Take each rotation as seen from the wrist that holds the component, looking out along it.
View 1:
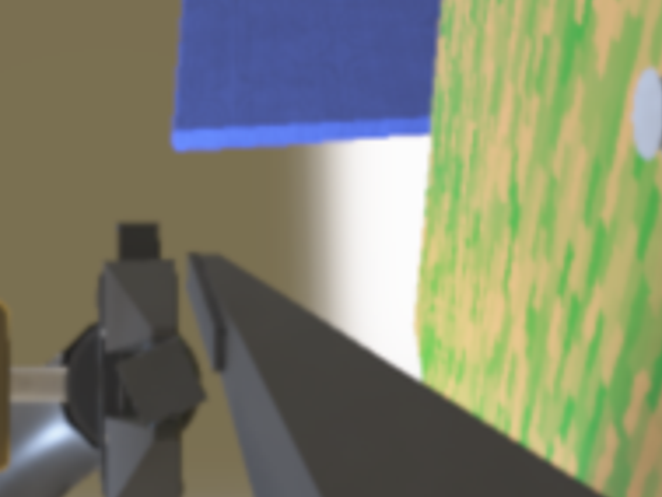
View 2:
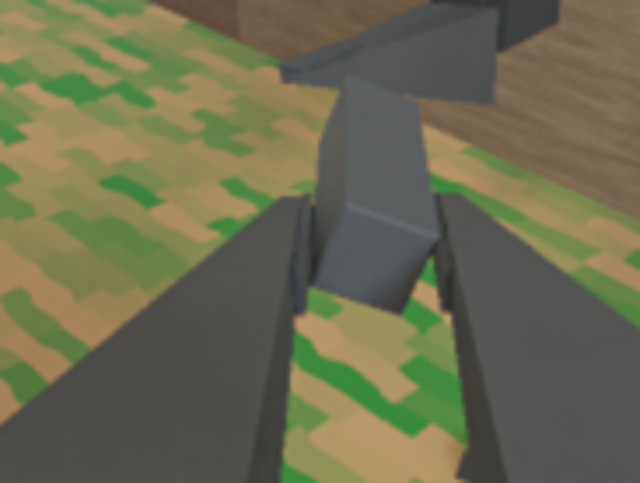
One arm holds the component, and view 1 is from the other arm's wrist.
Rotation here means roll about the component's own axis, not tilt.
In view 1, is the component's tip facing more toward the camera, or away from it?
Toward

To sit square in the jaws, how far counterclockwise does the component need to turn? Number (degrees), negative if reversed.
23.1

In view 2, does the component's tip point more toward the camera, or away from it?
Away
